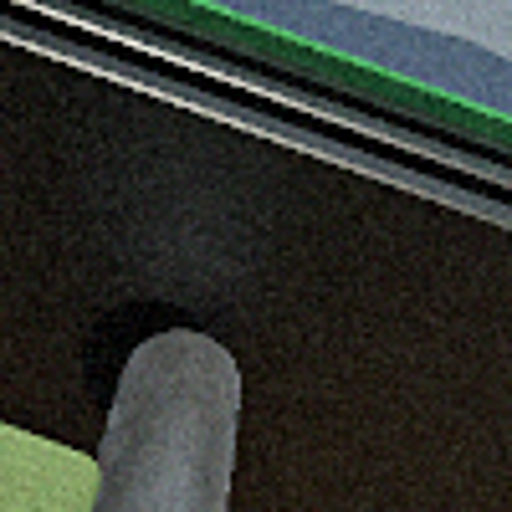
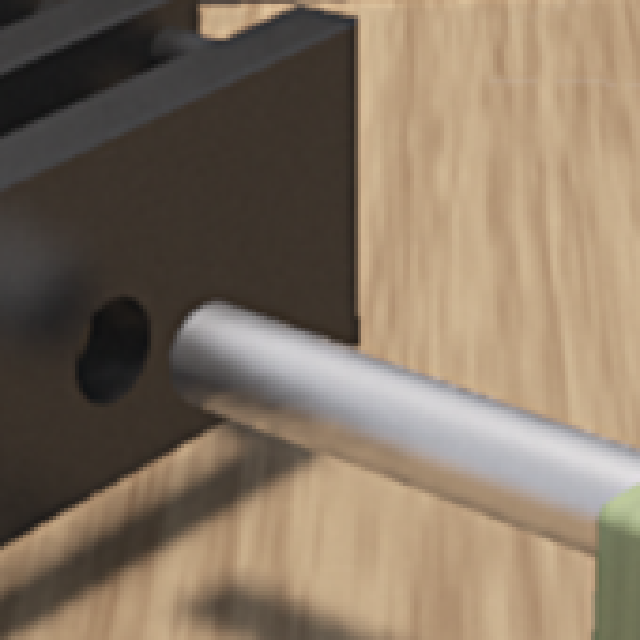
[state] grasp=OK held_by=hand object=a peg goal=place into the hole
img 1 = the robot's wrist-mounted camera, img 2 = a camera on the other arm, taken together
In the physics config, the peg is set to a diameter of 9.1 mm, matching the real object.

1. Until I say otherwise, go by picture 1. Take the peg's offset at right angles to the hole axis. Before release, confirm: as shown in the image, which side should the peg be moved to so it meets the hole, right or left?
Left
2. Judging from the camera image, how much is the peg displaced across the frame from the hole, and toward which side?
2.8 mm toward the right
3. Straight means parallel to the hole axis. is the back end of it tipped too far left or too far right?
left
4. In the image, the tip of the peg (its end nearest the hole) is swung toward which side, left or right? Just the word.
right
